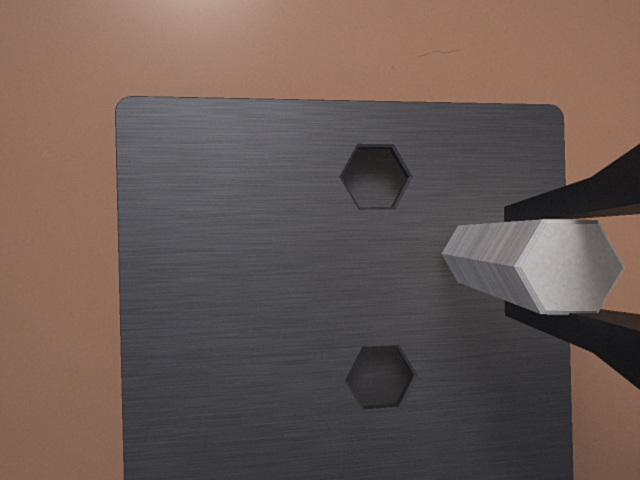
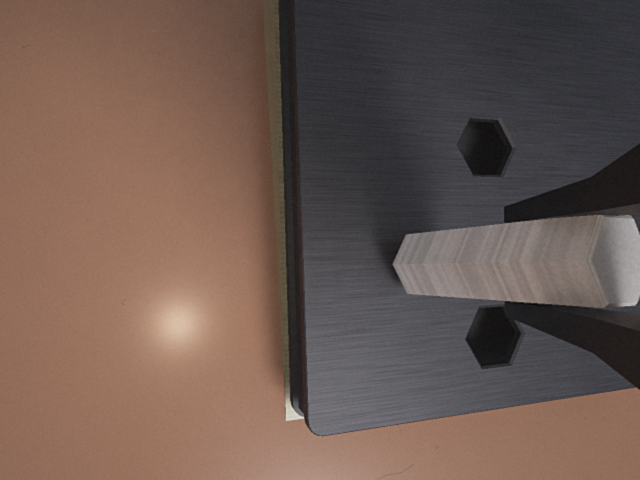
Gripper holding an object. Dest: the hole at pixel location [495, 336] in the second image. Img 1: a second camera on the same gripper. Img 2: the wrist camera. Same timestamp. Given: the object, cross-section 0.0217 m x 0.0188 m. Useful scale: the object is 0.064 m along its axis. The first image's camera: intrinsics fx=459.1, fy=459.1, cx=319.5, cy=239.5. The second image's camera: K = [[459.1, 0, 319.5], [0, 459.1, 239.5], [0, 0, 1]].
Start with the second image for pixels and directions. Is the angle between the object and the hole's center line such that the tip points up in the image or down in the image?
down

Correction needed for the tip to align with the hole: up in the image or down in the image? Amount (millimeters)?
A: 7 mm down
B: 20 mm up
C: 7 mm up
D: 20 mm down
D

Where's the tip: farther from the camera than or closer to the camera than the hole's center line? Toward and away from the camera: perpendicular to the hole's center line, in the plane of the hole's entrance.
closer

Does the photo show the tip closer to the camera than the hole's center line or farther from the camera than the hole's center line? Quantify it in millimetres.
closer, 36 mm

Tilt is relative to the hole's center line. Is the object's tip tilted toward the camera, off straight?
Yes.

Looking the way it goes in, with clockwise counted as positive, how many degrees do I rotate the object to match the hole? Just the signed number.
-2

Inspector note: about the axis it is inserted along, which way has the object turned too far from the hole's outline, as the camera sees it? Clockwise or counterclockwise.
clockwise

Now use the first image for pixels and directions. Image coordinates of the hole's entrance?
(376, 176)

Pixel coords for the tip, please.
(473, 253)

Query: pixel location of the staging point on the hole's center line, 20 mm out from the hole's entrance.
(394, 166)

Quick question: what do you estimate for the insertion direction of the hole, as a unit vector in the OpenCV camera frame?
[-0.14, 0.01, 0.99]

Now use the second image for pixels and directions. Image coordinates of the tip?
(418, 264)

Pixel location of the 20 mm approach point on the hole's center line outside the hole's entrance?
(538, 346)

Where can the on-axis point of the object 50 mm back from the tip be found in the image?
(560, 261)

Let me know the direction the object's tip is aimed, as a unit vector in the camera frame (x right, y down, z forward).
[-0.46, 0.06, 0.89]

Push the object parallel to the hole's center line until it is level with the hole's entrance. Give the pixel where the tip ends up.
(412, 263)

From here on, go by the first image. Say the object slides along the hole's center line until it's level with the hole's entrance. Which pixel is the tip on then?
(467, 253)

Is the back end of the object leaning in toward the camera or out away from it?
toward

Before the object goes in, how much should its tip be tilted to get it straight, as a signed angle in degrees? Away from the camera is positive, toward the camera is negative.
-10°
